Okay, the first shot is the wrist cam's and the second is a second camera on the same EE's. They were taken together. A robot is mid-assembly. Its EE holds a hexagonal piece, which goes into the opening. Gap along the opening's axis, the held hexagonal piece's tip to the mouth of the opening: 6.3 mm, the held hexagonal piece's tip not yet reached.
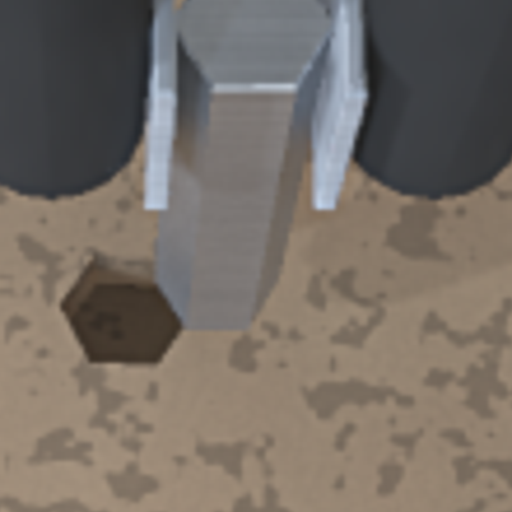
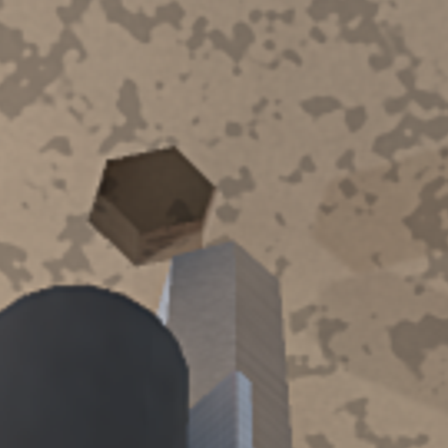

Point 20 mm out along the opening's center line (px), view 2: (141,317)
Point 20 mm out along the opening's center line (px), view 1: (129,215)
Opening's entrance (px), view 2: (154,207)
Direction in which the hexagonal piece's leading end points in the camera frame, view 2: [0.01, -0.33, 0.94]
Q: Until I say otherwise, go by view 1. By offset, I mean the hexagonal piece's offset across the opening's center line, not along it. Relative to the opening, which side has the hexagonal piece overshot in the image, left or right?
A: Right
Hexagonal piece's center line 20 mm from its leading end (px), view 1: (231,179)
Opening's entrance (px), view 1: (126,308)
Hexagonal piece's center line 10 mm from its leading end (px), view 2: (217,355)
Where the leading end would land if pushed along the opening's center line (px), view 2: (218,262)
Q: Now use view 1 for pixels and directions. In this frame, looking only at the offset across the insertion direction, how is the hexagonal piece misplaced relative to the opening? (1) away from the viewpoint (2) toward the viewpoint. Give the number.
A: 1
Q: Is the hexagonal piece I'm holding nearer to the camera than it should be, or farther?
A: It's farther than it should be.
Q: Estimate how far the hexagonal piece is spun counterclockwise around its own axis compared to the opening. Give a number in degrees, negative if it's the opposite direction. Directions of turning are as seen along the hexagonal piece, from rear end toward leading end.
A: 3
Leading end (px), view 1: (216,279)
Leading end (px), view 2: (218,294)
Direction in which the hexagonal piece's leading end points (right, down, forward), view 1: [0.01, 0.26, 0.96]
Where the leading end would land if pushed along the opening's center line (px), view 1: (212,306)
